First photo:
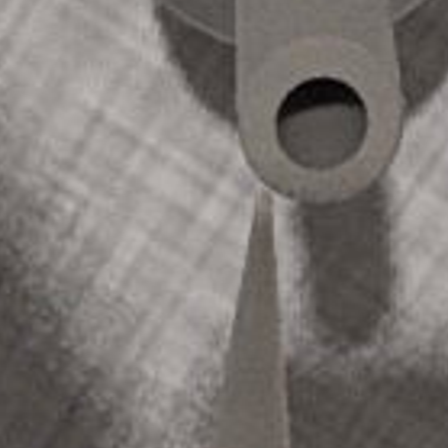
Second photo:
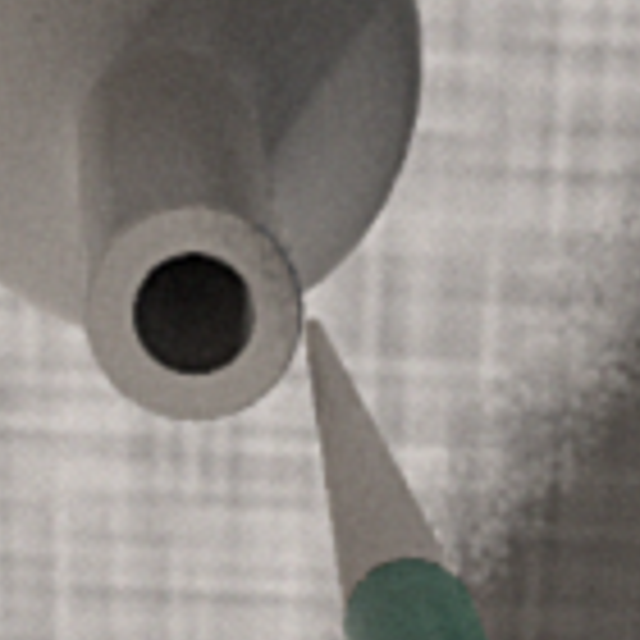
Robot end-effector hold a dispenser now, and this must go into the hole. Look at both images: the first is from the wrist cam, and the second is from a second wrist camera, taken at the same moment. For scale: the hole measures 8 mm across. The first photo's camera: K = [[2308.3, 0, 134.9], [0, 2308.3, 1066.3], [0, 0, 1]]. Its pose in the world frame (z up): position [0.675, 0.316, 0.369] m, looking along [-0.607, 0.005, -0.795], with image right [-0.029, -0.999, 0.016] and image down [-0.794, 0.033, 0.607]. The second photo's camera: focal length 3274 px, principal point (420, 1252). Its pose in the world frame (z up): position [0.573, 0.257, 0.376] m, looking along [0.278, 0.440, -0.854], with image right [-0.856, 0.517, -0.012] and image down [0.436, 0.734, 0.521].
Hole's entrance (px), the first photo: (321, 124)
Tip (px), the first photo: (264, 195)
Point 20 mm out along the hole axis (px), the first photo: (330, 222)
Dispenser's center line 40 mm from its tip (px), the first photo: (251, 417)
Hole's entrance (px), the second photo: (194, 314)
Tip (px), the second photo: (312, 327)
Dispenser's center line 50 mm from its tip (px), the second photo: (403, 605)
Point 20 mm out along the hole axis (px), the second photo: (207, 400)
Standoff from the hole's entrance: 0.2 mm
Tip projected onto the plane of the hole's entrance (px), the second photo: (312, 327)
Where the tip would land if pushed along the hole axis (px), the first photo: (264, 194)
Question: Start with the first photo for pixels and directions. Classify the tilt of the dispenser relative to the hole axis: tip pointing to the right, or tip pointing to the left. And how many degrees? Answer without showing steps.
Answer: Right, 2°
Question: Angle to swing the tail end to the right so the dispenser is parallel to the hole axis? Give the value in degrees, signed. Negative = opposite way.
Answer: 2
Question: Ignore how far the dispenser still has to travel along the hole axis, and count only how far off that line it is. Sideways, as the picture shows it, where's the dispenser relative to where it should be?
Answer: Too far left
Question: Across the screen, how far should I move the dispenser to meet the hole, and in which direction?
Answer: 5.3 mm to the right
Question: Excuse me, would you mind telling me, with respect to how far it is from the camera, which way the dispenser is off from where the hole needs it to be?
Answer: Too far from the camera
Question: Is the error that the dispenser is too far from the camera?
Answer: Yes
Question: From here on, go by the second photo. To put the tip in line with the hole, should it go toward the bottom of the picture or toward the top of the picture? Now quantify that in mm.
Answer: Up, 1.0 mm
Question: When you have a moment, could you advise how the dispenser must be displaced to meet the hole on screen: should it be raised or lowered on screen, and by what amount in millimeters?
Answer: Raised, 1.0 mm
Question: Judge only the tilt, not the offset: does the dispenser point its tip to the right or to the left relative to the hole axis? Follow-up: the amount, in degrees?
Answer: Left, 1°
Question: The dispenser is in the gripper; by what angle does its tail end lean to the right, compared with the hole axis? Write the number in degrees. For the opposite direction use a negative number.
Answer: 1
